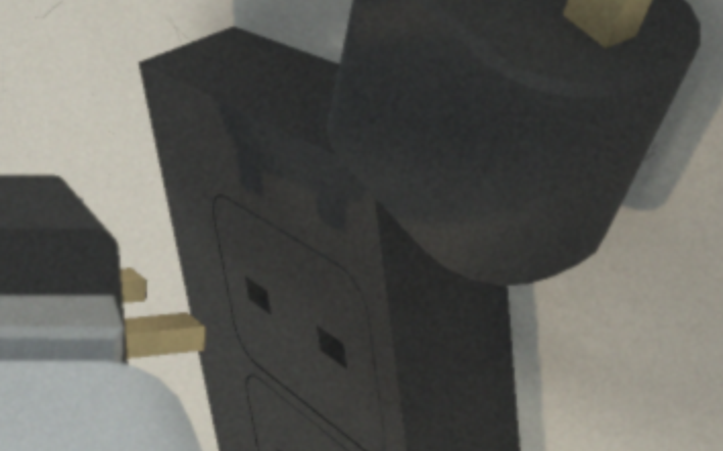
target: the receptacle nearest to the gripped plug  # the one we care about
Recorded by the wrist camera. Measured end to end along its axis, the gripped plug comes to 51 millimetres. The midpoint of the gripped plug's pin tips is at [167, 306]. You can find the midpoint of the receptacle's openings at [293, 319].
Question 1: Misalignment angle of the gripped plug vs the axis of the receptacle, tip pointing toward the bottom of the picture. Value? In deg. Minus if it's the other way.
+16
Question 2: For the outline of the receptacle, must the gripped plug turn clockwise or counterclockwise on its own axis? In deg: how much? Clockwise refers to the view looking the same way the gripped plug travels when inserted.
4° clockwise
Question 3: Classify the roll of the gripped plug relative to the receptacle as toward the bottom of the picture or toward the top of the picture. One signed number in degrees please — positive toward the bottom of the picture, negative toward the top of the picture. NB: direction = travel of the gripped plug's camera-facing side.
-4
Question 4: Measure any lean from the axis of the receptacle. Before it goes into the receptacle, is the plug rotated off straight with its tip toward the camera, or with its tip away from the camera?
It's rotated with its tip away from the camera.
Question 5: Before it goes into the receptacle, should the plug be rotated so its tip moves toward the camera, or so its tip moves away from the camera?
It should be rotated so its tip moves toward the camera.
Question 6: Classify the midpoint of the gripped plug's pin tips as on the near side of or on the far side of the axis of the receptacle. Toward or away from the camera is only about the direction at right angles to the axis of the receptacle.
near side
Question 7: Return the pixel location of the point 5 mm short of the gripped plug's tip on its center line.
[139, 309]
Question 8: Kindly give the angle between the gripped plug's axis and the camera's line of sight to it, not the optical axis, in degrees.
66
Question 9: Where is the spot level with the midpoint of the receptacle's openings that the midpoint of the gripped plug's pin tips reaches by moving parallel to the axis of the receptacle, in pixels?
[282, 256]
